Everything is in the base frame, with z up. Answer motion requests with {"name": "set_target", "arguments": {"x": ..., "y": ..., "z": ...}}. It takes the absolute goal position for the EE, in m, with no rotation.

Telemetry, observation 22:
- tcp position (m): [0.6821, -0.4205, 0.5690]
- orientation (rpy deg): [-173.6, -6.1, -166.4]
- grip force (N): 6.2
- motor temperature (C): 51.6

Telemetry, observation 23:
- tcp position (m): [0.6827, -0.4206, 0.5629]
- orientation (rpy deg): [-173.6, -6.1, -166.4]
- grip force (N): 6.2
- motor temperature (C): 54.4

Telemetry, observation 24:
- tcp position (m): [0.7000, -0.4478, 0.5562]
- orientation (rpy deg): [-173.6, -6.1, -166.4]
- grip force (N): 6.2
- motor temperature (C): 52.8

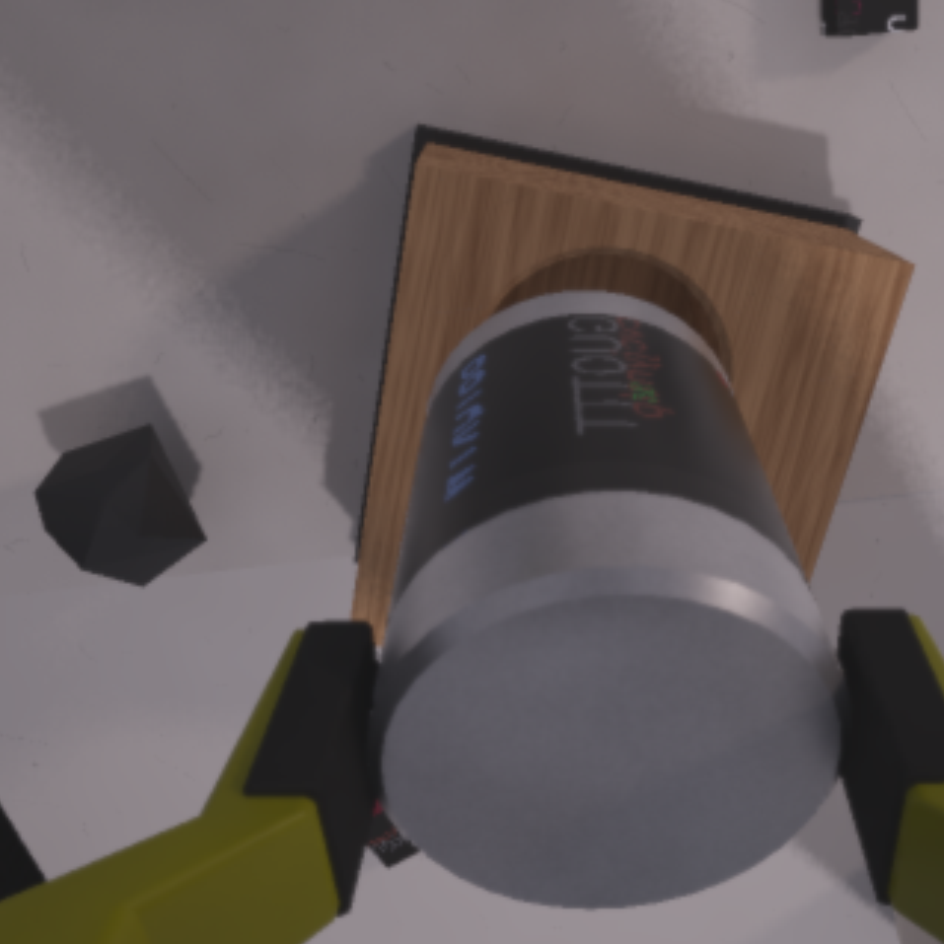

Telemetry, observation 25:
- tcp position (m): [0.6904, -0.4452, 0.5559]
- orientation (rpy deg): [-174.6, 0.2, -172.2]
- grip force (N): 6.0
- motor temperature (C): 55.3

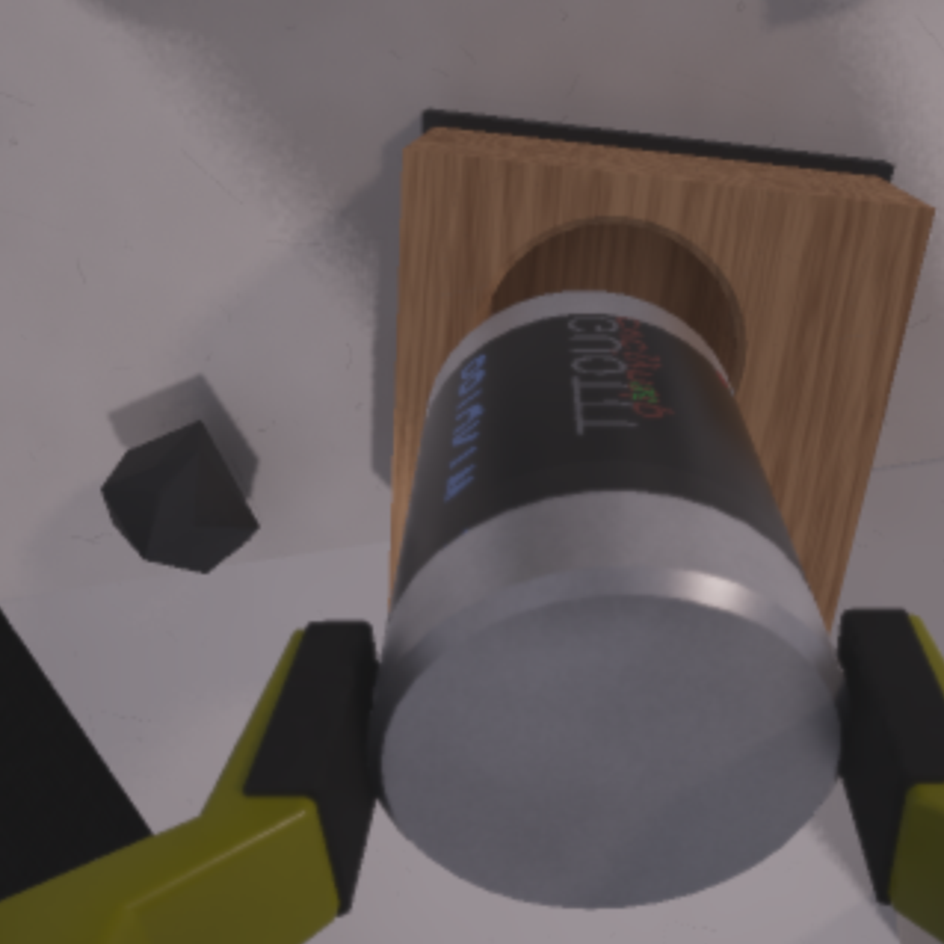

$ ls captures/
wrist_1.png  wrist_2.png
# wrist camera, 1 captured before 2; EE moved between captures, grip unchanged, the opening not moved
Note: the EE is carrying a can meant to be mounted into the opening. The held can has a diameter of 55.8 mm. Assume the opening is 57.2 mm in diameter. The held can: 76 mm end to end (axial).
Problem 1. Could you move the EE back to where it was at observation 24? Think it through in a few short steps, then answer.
Now at [0.6904, -0.4452, 0.5559]
Move by [0.0096, -0.0026, 0.0003]
x: 0.6904 + 0.0096 = 0.7000
y: -0.4452 - 0.0026 = -0.4478
z: 0.5559 + 0.0003 = 0.5562
=> {"name": "set_target", "arguments": {"x": 0.7000, "y": -0.4478, "z": 0.5562}}
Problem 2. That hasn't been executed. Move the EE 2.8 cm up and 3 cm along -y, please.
{"name": "set_target", "arguments": {"x": 0.6904, "y": -0.4752, "z": 0.5839}}
